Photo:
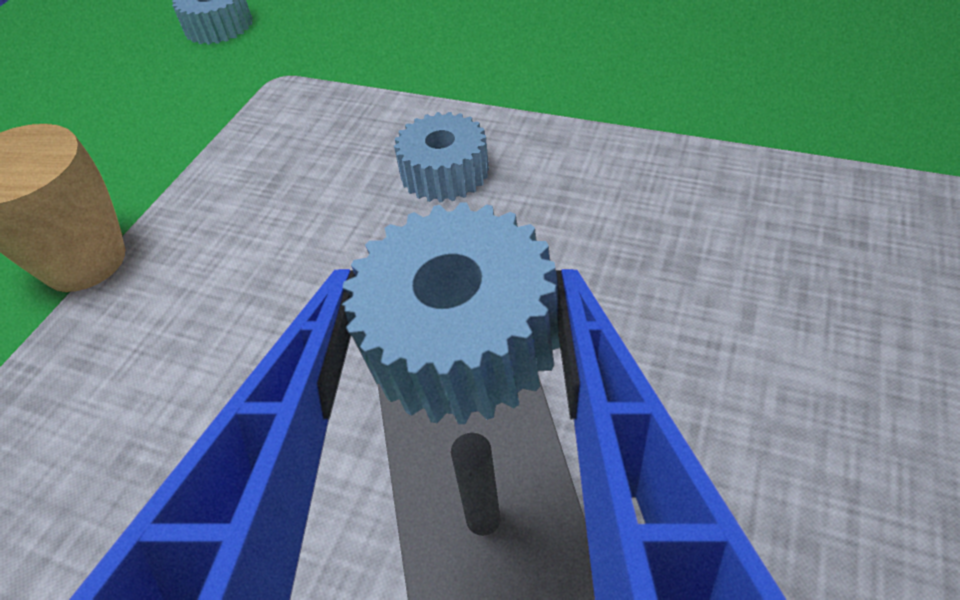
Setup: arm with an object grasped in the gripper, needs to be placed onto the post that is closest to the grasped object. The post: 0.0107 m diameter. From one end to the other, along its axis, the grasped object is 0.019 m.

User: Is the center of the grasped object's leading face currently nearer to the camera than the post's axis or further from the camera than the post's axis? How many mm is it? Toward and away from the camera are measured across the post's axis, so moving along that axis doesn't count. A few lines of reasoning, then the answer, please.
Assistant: Lower end at [463, 336], post at [471, 450]
Gap along the axis ≈ 46.7 mm
Pushed straight on, it lands at [480, 444]
Its miss has a component of 4.7 px further from the camera
Scale that way ≈ 3.43 px/mm
Offset = 4.7 / 3.43 = 1.4 mm
Answer: 1.4 mm further
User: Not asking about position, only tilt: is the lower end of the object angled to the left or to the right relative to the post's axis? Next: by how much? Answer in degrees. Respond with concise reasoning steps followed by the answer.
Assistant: Lower end at [463, 336]
10 mm back along its center line: [455, 308]
If it were straight, that would be at [459, 306]
The difference has a component of 4.0 px to the left
At about 5.01 px/mm, that's 4.0 / 5.01 = 0.8 mm
Its tail end leans asin(0.8 / 10) = 5° that way, so its lower end points to the right
Answer: 5° right
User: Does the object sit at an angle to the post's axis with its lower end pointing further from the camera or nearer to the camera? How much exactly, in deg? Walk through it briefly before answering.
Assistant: If it were straight, the object would be seen about 38° from end-on
It's seen about 36° from end-on
Its tail end leans 38 - 36 = 2° nearer to the camera, so its lower end points further from the camera
Answer: 2° further
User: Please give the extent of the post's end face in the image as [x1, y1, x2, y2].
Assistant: [450, 432, 491, 469]
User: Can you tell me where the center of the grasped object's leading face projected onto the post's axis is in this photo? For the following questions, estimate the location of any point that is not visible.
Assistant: [451, 343]
